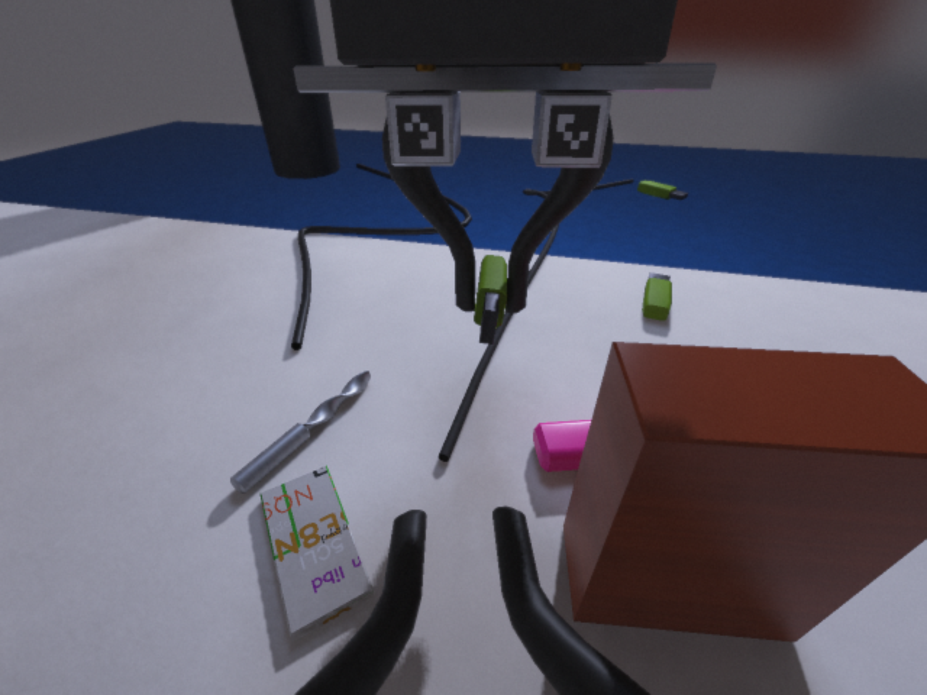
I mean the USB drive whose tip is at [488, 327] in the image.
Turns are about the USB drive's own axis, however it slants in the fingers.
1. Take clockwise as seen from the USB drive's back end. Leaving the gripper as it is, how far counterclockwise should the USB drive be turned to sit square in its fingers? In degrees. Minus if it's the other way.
-7
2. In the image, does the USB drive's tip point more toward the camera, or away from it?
toward
